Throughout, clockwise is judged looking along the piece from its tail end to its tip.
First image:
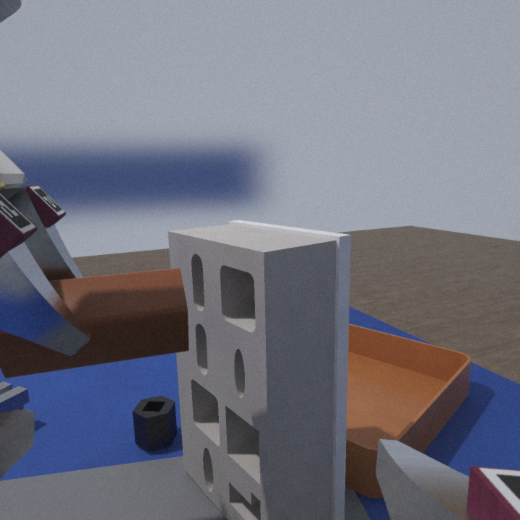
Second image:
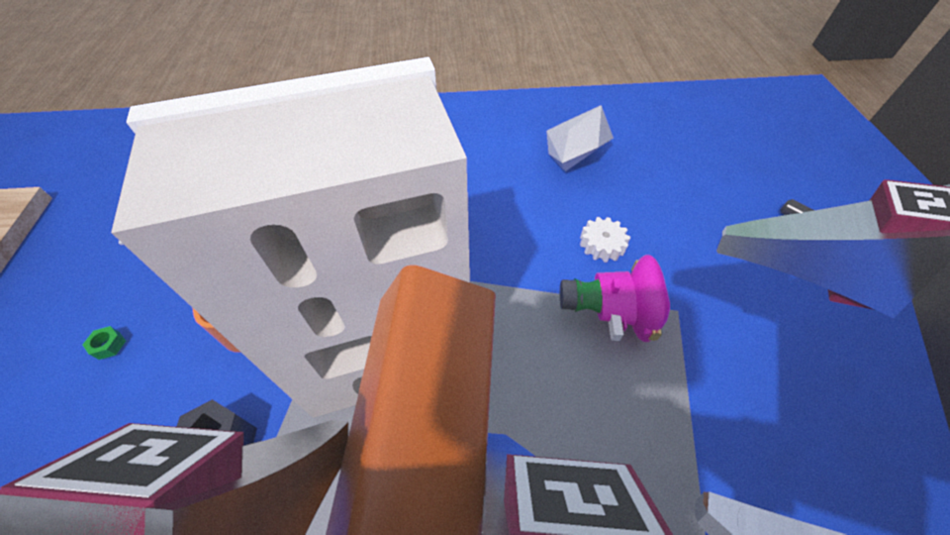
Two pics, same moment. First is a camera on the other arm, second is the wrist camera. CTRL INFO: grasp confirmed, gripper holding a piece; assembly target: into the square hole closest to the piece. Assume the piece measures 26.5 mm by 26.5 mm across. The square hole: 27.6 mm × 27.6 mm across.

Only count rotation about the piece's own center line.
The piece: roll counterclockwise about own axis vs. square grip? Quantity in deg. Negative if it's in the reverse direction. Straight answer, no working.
-27
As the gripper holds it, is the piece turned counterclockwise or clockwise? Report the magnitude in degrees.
Clockwise, 27°
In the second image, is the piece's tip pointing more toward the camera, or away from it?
Away
